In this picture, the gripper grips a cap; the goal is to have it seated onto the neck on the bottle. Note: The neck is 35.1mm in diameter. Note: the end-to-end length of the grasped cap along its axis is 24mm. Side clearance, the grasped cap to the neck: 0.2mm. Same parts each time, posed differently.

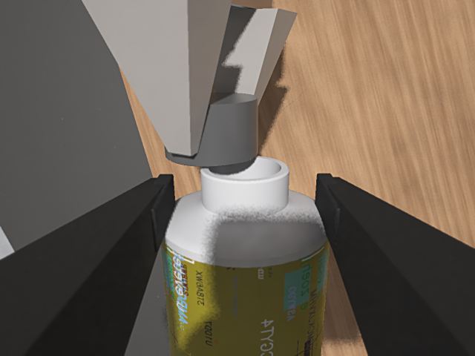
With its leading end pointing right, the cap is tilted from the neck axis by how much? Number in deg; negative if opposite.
0
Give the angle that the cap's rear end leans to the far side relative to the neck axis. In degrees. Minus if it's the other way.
0
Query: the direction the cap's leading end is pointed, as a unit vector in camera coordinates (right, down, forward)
[0.01, 0.94, 0.33]

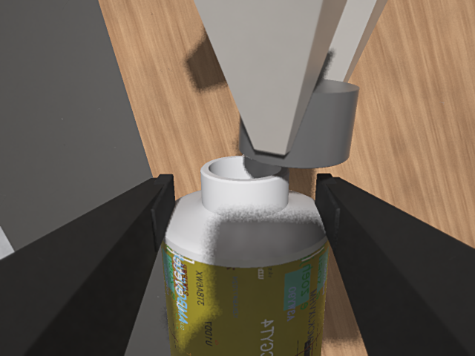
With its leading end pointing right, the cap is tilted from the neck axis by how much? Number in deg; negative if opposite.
-3
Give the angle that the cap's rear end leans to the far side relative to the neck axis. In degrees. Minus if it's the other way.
-2
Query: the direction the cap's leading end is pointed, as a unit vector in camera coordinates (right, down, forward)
[-0.04, 0.93, 0.37]

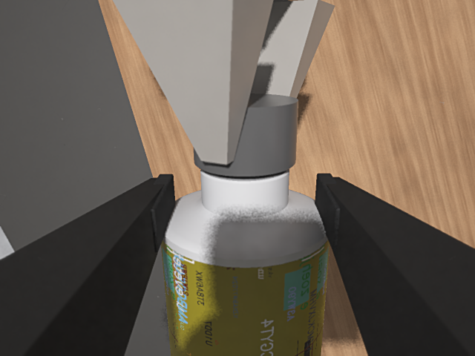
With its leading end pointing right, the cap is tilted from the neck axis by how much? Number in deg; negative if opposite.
0
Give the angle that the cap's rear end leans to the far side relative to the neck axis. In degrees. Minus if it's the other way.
0
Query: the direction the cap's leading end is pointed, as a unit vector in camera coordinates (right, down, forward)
[0.01, 0.94, 0.33]

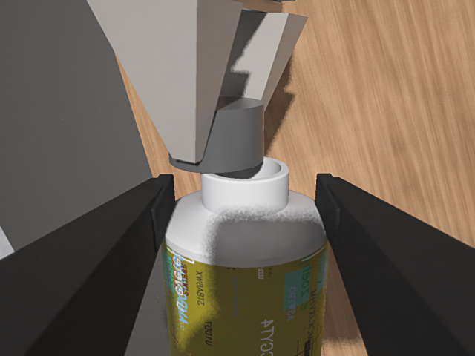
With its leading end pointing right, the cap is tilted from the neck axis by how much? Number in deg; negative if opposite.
0
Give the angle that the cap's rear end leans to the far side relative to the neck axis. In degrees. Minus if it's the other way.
0
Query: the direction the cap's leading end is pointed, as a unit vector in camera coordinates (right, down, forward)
[0.01, 0.94, 0.33]

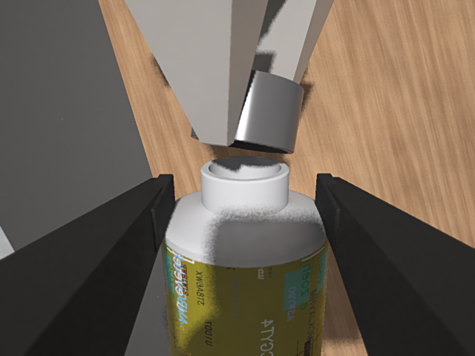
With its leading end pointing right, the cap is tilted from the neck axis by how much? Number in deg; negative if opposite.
-9
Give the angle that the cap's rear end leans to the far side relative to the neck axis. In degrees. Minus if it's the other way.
19
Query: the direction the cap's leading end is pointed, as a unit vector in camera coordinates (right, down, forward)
[-0.16, 0.99, 0.01]

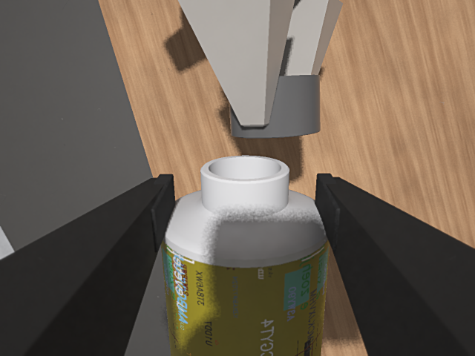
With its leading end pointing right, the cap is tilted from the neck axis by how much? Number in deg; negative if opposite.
3
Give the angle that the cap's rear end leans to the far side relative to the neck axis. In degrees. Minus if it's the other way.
6
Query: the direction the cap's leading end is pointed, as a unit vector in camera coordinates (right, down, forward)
[0.06, 0.97, 0.22]

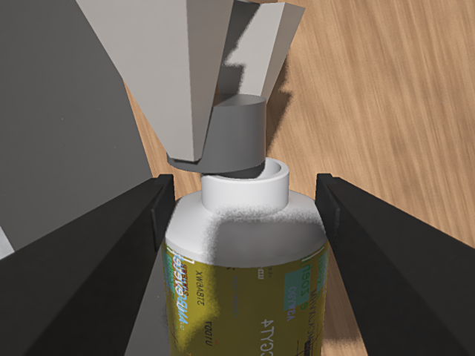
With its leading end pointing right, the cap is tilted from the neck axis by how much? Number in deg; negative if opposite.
0
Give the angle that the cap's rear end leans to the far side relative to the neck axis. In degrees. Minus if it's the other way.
0
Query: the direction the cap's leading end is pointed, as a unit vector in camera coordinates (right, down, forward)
[0.01, 0.94, 0.33]
